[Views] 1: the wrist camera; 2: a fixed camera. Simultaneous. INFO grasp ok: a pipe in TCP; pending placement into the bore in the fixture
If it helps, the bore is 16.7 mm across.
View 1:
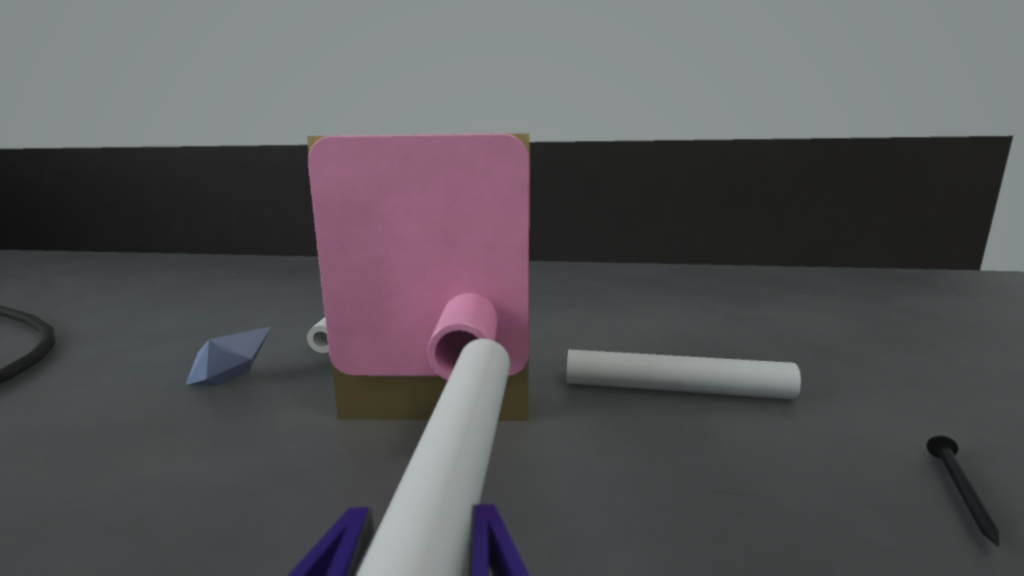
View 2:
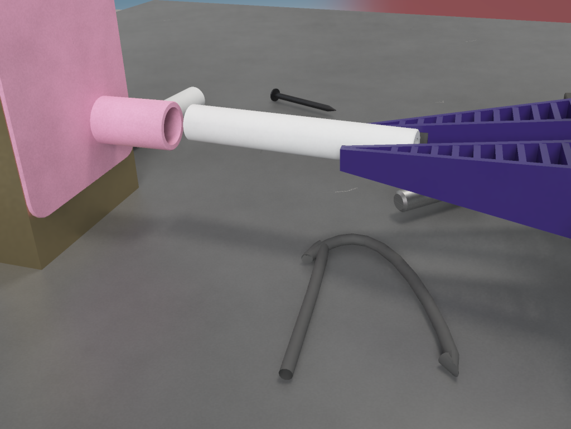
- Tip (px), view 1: [484, 362]
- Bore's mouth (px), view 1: [459, 353]
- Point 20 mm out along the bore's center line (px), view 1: [452, 379]
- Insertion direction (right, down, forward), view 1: [0.04, -0.28, 0.96]
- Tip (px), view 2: [192, 122]
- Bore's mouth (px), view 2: [172, 126]
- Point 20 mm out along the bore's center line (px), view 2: [214, 129]
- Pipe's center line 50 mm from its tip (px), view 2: [295, 134]
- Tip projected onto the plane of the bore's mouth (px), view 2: [181, 121]
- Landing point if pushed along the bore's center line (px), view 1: [485, 356]
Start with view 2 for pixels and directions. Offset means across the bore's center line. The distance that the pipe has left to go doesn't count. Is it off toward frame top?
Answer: Yes
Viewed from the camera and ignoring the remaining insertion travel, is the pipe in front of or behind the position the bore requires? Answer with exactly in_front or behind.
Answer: behind
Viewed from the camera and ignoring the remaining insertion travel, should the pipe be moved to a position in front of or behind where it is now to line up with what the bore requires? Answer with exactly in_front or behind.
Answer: in_front
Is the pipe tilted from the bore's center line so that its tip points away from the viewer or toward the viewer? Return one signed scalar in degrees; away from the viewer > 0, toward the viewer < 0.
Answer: 3.7
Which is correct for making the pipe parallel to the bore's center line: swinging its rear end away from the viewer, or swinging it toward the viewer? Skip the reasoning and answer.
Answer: Away
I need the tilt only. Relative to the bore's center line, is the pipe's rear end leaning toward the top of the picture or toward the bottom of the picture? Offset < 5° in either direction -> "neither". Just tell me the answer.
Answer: neither
